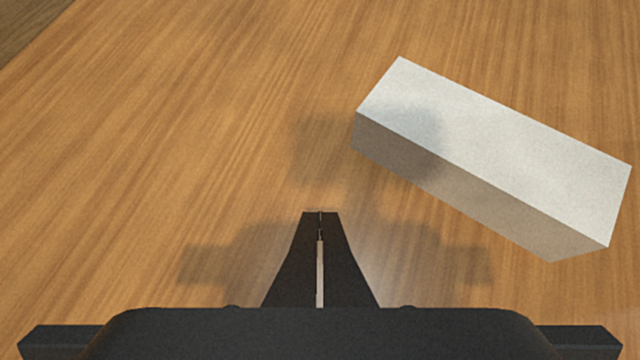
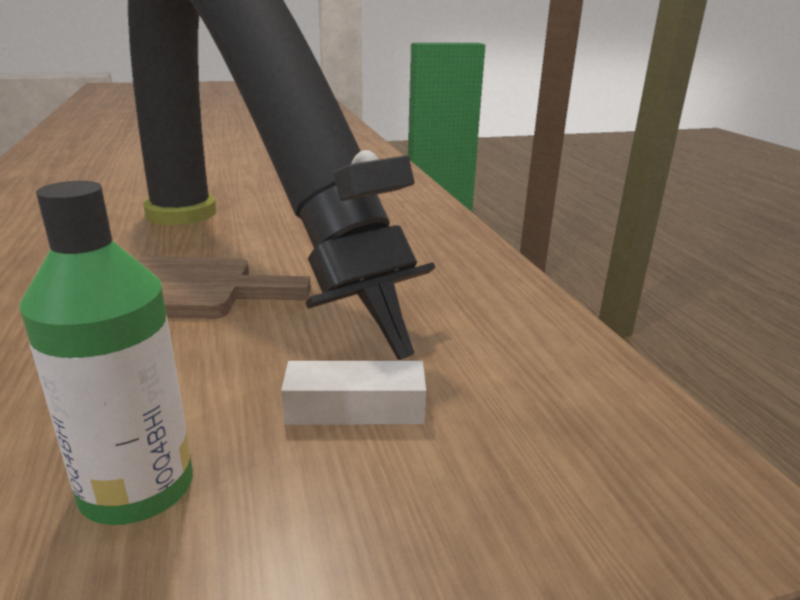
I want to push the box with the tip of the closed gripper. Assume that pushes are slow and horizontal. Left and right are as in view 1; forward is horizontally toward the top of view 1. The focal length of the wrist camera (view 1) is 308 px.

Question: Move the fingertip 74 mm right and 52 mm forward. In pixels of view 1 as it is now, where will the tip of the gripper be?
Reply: (470, 115)

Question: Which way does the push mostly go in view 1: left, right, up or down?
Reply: right

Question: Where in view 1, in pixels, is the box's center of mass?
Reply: (471, 155)

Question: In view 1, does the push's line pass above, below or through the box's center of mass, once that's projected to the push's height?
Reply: Above it

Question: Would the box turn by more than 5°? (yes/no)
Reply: yes
